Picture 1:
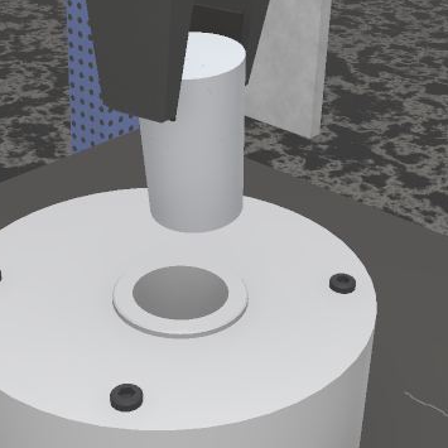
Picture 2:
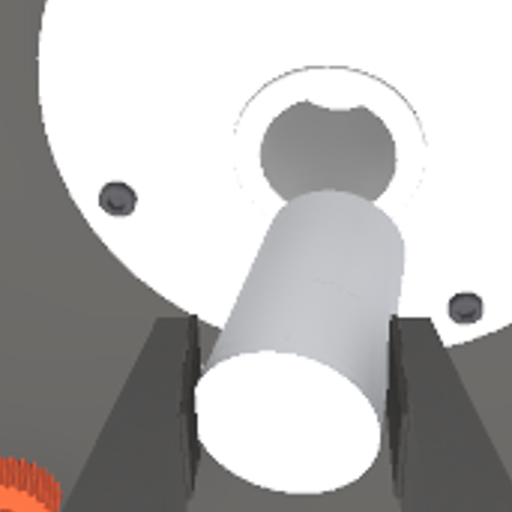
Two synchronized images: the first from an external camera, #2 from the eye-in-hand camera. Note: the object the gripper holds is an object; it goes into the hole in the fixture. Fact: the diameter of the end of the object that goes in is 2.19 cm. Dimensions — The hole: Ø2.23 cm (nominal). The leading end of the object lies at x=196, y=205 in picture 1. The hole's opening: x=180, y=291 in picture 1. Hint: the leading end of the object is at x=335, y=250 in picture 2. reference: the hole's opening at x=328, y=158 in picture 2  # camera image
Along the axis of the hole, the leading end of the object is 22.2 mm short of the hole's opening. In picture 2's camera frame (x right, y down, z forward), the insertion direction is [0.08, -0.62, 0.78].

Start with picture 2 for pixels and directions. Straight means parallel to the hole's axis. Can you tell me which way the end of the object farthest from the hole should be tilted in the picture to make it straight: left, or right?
Right
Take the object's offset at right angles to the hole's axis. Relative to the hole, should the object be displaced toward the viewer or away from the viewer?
Toward the viewer
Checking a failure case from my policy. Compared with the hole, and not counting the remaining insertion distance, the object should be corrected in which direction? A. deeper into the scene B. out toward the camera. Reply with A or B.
B
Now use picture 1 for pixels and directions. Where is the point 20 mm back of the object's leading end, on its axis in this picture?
x=192, y=127
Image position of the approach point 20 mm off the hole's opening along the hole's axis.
x=182, y=216
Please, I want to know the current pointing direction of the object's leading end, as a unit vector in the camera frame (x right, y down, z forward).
[0.01, 0.87, 0.50]
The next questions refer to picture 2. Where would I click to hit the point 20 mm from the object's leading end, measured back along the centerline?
x=310, y=337
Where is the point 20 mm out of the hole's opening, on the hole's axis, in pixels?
x=320, y=229
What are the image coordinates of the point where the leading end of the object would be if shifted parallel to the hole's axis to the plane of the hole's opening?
x=342, y=170
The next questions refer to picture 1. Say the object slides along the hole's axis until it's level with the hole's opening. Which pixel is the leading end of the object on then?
x=194, y=289
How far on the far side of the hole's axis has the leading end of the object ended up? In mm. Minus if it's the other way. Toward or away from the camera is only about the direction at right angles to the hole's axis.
+0.8
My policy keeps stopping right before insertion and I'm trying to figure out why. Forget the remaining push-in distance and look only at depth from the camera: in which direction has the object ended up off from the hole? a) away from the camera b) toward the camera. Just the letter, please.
a
